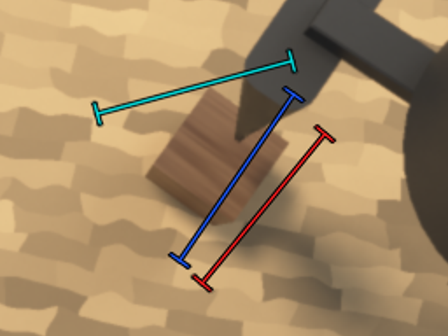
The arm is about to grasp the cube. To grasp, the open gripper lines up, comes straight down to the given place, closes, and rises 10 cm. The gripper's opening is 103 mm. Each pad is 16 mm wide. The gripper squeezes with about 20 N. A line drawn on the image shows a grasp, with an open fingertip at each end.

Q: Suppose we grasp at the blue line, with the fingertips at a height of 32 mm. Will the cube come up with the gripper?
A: Yes.
